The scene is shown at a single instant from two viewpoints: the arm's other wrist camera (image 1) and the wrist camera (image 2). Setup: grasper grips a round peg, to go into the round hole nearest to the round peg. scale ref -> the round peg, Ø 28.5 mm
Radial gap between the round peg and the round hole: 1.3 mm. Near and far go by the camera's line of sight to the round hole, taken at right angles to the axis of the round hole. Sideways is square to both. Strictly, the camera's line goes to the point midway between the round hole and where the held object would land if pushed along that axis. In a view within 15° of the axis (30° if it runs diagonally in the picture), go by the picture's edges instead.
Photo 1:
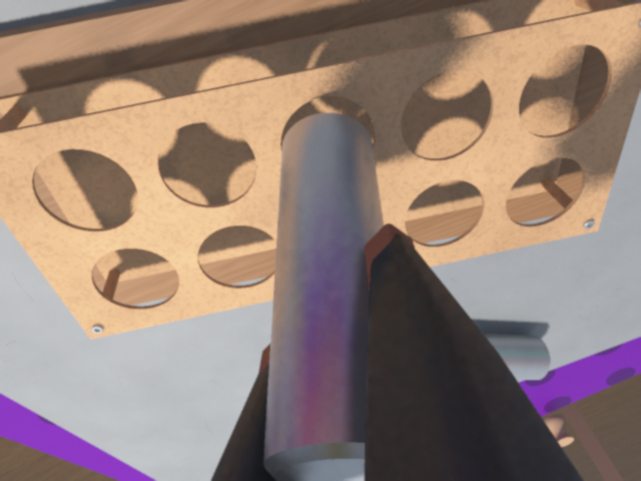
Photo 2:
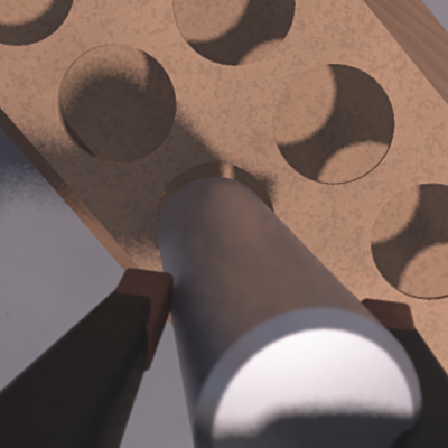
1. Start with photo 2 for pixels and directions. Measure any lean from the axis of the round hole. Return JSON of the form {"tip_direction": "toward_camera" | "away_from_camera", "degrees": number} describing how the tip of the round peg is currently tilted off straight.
{"tip_direction": "away_from_camera", "degrees": 6}
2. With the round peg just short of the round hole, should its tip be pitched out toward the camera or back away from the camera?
Out toward the camera
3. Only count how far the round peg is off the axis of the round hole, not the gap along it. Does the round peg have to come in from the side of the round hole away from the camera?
Yes
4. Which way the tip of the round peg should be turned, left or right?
It should be turned to the right.
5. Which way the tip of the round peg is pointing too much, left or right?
It points too much to the left.
